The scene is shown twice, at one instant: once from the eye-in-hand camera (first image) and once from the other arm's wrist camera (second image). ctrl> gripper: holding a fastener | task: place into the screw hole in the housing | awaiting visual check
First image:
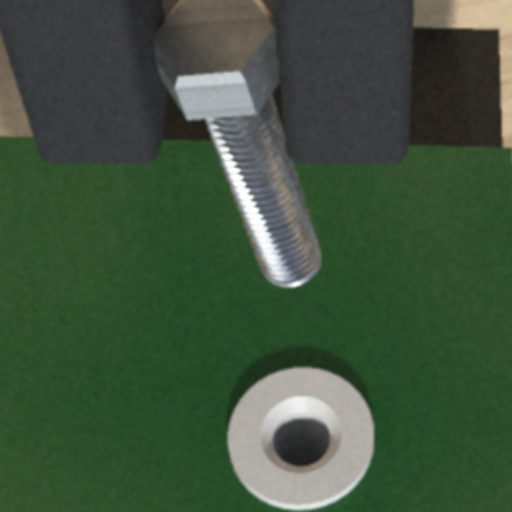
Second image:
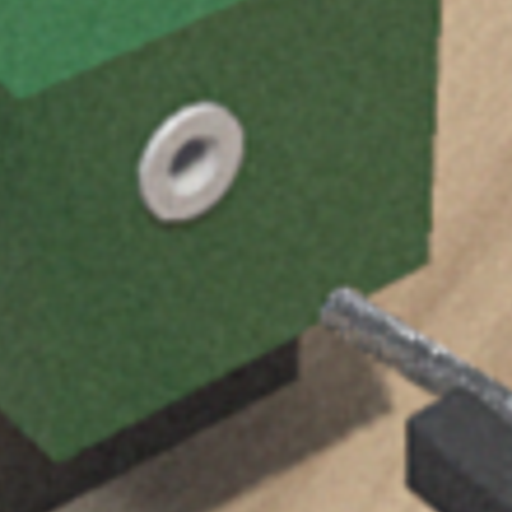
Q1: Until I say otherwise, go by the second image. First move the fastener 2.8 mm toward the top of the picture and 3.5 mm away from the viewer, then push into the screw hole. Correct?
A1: No. That move goes the wrong way. Tilt the fastener's back end 6° toward the bottom of the picture and 4° toward the viewer, pivoting on its tip. Shift the fastener 2.8 mm toward the top of the picture and 3.5 mm toward the viewer. Then guide it straight in.

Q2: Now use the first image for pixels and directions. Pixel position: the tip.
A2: [291, 261]

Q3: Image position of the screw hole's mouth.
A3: [301, 434]

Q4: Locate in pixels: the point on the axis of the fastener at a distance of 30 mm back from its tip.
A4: [224, 67]

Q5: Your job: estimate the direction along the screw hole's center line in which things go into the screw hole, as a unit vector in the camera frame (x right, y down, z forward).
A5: [0.01, 0.61, 0.79]

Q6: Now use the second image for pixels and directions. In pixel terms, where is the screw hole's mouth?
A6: [194, 164]

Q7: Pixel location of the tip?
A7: [336, 307]

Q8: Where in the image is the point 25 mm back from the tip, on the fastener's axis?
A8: [487, 401]

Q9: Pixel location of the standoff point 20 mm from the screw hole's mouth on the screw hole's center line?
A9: [290, 241]

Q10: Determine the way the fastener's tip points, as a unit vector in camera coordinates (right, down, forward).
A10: [-0.74, -0.51, 0.44]

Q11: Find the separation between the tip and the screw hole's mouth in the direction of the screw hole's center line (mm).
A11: 29.4 mm

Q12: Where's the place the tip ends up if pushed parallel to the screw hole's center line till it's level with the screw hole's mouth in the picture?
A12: [194, 193]

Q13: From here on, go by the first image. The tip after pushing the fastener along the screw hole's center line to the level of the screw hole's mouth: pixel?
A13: [304, 396]

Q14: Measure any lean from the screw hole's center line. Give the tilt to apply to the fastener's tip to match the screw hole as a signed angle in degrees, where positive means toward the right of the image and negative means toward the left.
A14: -7°

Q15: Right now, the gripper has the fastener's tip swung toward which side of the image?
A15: Right

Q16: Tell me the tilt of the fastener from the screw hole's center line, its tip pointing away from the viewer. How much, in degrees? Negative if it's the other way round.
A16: -1
